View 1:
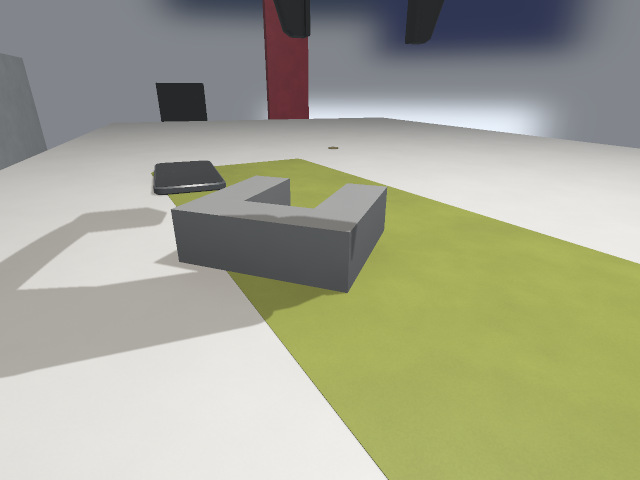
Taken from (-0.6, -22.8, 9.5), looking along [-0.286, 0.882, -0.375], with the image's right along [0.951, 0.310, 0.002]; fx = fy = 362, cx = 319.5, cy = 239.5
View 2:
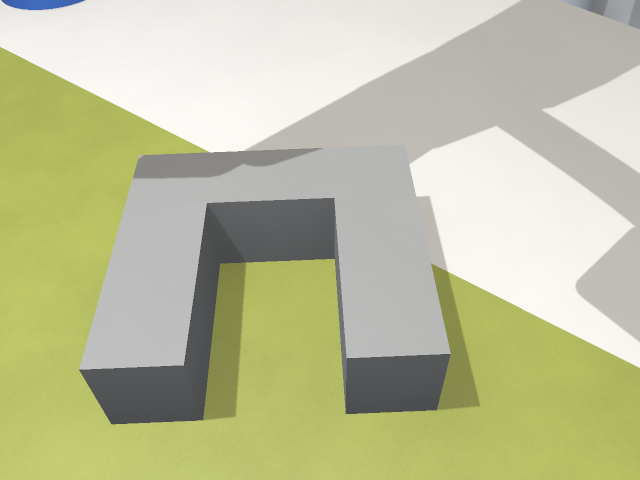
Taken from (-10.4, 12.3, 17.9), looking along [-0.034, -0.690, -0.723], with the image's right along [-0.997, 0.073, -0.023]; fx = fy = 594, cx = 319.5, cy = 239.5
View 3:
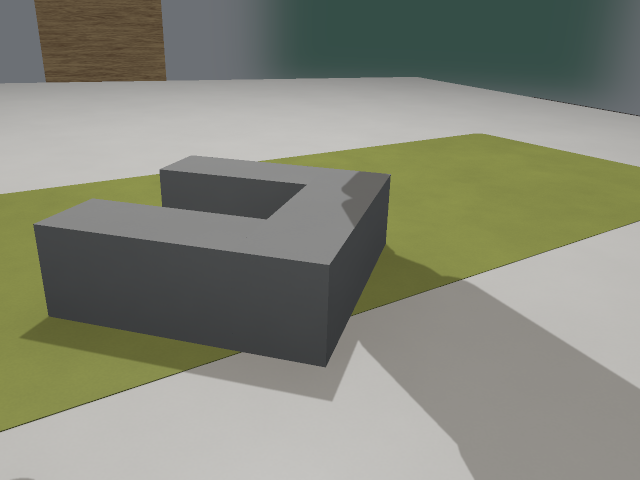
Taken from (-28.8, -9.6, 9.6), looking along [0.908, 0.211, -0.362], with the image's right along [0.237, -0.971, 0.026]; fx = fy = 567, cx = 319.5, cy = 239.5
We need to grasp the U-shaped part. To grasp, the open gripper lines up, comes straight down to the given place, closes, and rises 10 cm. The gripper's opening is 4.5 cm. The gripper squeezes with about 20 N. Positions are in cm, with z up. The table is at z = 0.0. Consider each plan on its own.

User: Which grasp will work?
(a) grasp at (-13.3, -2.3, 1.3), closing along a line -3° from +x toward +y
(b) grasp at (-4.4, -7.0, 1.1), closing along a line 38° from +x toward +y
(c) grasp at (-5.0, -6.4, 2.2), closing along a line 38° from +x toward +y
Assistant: (a)

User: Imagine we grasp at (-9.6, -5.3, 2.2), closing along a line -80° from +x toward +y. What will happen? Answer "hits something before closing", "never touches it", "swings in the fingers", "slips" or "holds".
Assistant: holds

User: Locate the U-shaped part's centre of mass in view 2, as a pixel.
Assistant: (273, 256)

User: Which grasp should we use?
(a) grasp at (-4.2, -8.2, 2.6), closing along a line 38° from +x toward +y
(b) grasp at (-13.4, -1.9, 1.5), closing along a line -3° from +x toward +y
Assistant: (b)

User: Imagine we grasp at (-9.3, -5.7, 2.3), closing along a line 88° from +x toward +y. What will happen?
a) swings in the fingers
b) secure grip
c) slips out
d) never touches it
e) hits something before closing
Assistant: b

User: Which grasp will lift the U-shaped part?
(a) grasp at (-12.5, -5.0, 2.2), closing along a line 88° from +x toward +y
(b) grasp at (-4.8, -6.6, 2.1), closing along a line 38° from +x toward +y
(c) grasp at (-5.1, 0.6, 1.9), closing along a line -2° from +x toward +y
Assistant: (c)

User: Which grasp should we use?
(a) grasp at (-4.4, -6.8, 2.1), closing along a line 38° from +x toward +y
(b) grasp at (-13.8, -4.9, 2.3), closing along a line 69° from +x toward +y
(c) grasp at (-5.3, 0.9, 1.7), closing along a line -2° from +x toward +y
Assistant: (c)
